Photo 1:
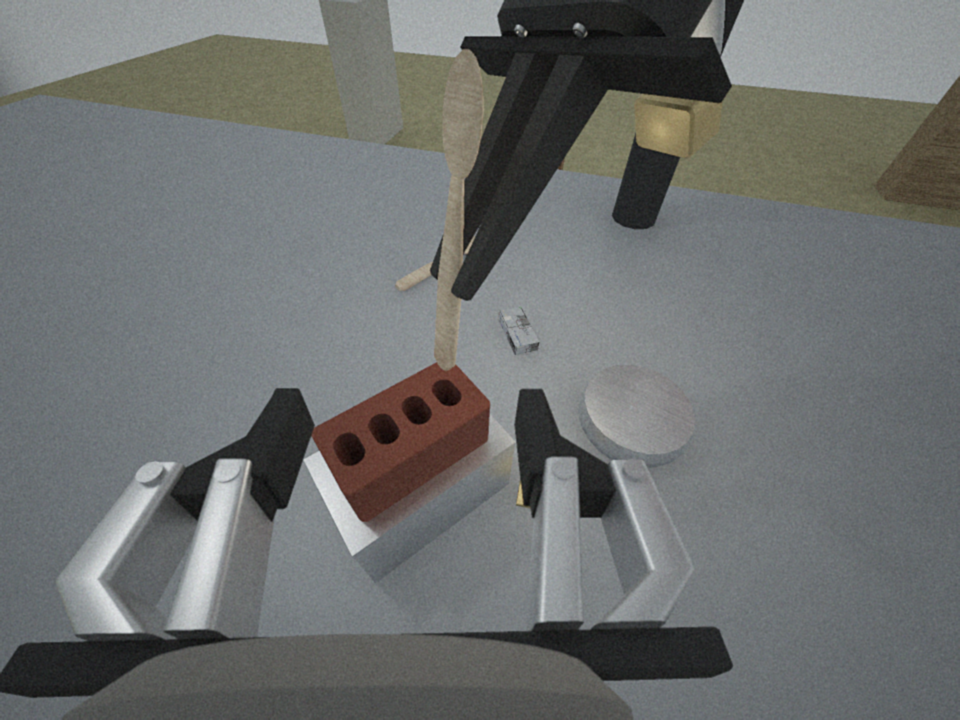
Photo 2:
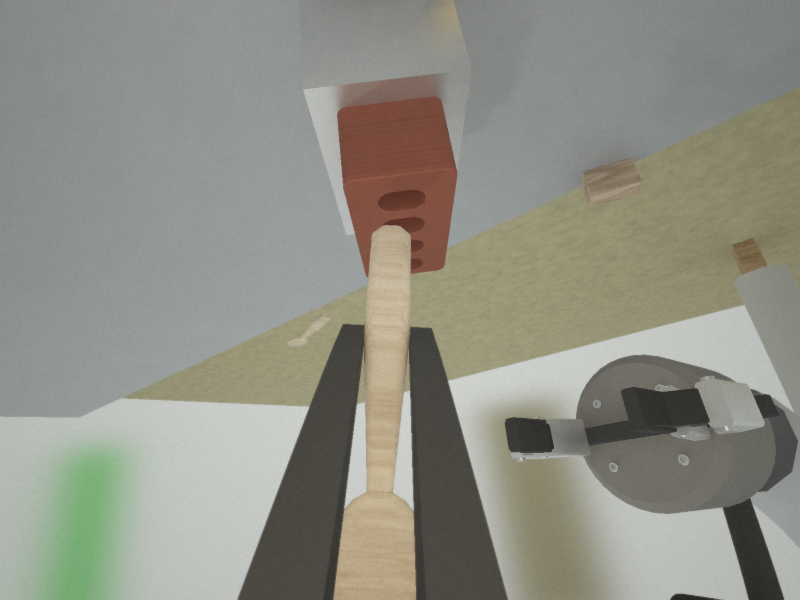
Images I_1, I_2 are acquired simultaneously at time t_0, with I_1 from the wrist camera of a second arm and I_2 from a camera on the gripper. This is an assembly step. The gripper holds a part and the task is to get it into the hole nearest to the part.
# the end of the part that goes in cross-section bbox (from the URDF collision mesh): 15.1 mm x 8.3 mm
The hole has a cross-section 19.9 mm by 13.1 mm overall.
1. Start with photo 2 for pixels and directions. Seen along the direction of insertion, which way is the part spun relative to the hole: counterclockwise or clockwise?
It's spun clockwise.
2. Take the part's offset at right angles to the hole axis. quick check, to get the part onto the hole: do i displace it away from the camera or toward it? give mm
away from the camera, 4 mm
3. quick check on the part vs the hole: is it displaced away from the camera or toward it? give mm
toward the camera, 4 mm
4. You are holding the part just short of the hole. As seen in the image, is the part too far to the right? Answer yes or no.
No
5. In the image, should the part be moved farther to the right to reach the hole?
Yes
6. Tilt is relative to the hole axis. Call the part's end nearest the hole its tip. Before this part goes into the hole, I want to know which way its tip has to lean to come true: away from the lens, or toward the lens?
Toward the lens
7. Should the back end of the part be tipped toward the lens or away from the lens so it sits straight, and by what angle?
Away from the lens, 13°
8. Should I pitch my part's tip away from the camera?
No.
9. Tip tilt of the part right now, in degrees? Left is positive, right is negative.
-7°
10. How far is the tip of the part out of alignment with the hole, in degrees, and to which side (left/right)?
7 degrees, right
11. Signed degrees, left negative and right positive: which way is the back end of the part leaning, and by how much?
-7°
